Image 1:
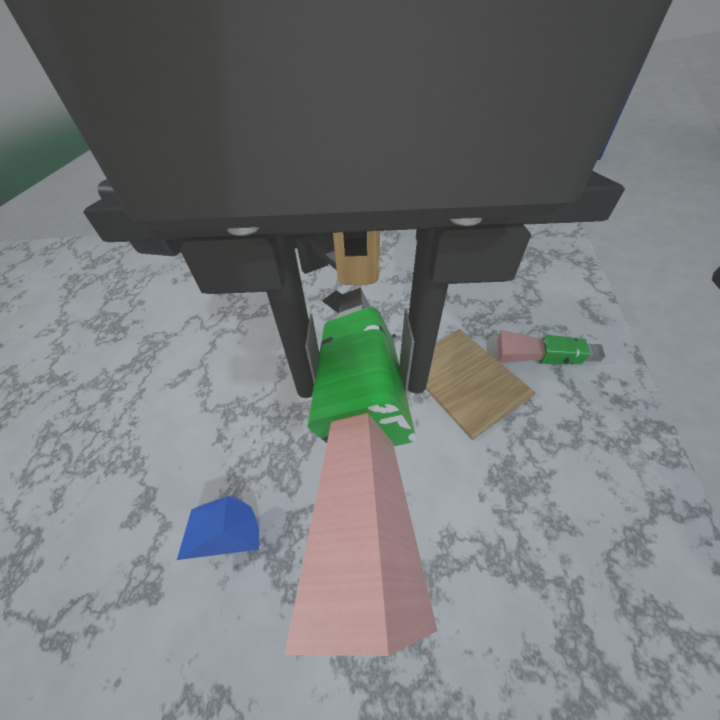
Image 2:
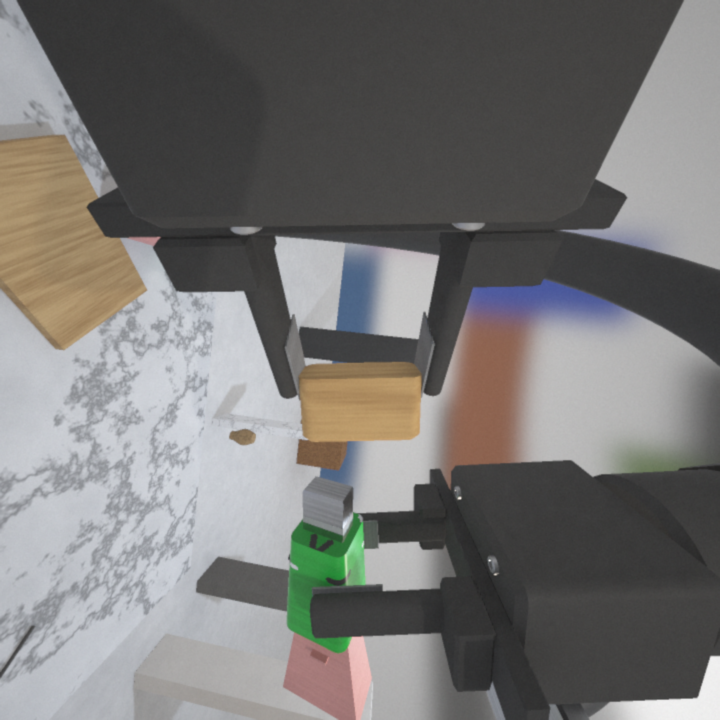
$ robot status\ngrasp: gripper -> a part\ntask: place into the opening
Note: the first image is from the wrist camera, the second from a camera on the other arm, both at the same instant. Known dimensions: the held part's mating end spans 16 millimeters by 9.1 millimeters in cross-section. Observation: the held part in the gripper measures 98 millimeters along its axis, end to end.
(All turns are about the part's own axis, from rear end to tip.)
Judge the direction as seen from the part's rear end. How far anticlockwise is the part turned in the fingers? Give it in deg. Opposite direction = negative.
+21
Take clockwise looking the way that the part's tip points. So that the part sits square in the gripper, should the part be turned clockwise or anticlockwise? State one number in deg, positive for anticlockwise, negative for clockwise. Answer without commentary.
-21
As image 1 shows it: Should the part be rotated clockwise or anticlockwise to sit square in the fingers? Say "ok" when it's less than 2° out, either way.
clockwise
